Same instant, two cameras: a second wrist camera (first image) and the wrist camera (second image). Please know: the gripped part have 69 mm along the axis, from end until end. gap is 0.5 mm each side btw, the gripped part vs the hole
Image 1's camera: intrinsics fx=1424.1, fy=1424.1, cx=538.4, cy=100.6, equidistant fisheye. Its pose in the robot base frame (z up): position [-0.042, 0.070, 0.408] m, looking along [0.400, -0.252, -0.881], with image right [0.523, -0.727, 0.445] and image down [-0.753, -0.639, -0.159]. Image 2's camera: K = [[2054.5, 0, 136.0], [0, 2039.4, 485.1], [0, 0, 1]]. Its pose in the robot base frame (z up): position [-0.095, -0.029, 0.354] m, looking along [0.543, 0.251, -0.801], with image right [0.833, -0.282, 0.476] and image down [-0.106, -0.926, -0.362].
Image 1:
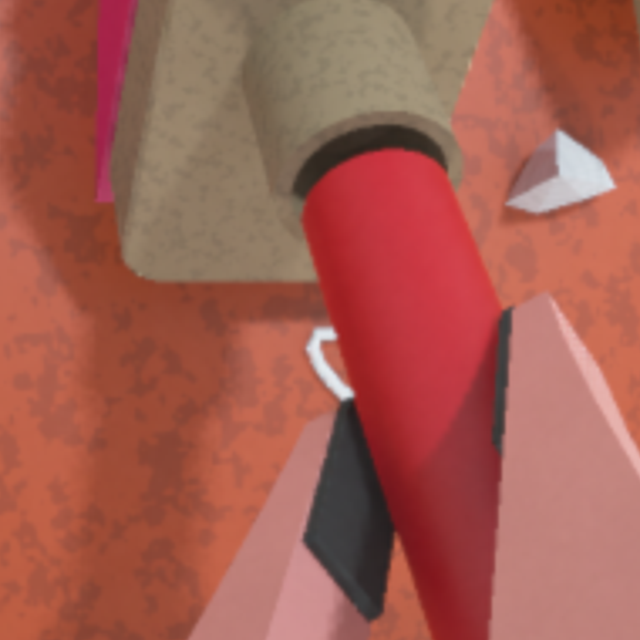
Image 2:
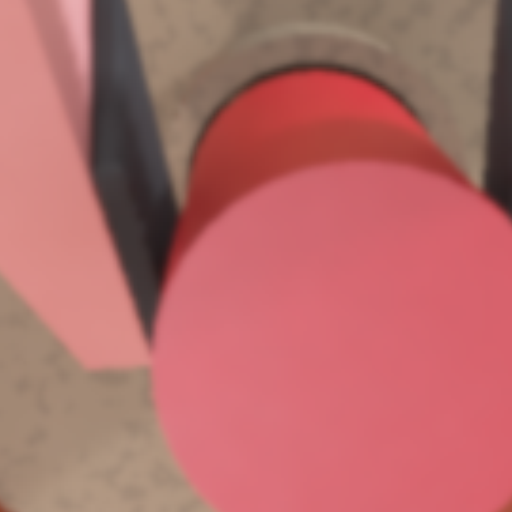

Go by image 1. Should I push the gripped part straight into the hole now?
Yes. It's lined up and straight, so guide it straight in.
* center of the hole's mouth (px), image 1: (370, 185)
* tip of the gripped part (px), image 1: (377, 208)
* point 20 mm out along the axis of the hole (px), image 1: (409, 297)
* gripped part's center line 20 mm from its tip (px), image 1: (418, 323)
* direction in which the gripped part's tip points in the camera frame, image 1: [-0.32, -0.64, 0.70]
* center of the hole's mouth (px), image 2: (312, 190)
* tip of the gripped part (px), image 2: (312, 197)
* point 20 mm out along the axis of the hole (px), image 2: (320, 222)
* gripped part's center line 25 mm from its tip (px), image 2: (324, 241)
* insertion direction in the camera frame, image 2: [0.05, -0.26, 0.97]
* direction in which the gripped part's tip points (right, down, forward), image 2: [0.05, -0.26, 0.96]
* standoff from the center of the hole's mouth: 4.2 mm
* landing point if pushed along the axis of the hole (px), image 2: (311, 191)
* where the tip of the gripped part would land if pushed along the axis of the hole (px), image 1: (369, 186)
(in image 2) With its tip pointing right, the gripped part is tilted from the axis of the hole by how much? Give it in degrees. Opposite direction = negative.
0
